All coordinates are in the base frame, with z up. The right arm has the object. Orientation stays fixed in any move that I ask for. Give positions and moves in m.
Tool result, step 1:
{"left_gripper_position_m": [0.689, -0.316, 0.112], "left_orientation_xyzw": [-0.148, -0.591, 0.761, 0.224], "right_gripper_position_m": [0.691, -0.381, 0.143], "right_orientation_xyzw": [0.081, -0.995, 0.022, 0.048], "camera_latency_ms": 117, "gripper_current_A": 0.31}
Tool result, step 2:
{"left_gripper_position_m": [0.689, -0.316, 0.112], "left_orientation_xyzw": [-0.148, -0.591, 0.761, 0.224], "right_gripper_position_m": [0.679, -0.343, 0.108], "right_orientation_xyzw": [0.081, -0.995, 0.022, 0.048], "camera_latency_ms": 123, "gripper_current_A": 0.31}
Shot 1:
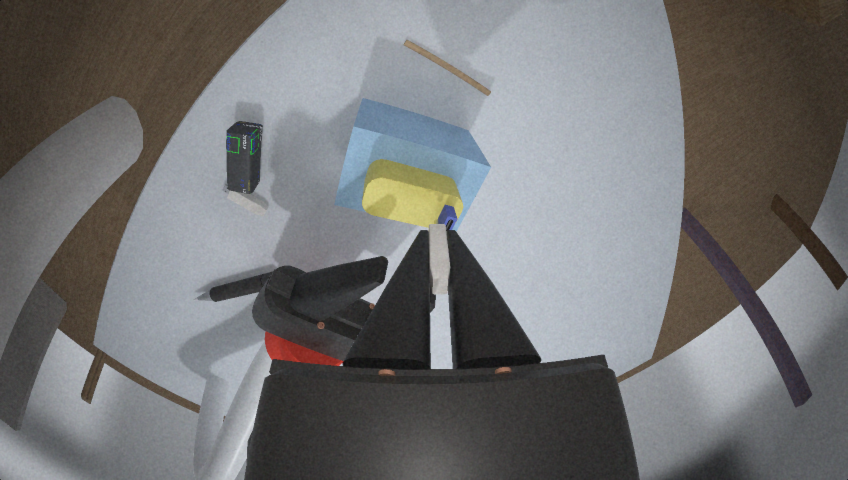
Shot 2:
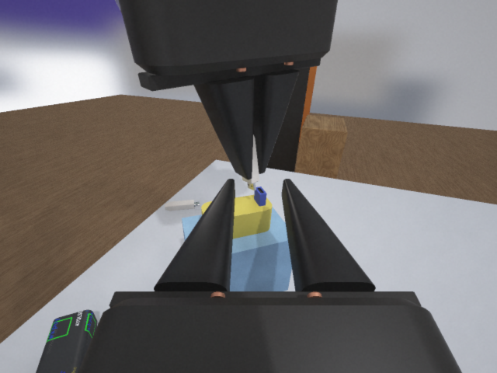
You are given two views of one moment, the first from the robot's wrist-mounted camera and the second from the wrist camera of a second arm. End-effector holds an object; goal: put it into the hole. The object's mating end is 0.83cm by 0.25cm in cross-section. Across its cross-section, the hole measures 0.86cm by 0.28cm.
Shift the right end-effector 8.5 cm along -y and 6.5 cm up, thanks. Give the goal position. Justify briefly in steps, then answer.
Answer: Now at [0.679, -0.343, 0.108]
Move by [0.000, -0.085, 0.065]
x: 0.679 + 0.000 = 0.679
y: -0.343 - 0.085 = -0.428
z: 0.108 + 0.065 = 0.173
Answer: [0.679, -0.428, 0.173]
